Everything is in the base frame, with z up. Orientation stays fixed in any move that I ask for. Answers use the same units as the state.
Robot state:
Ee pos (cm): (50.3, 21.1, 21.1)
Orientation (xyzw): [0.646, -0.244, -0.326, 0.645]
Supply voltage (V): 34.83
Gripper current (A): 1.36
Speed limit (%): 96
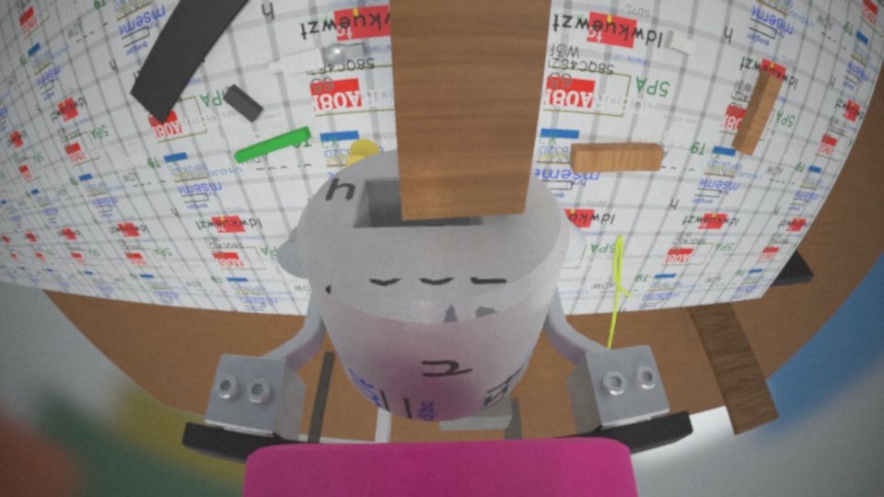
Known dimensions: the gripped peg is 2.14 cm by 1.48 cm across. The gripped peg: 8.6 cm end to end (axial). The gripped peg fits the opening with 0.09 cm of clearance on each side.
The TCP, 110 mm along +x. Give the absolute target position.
(61.3, 21.1, 21.1)
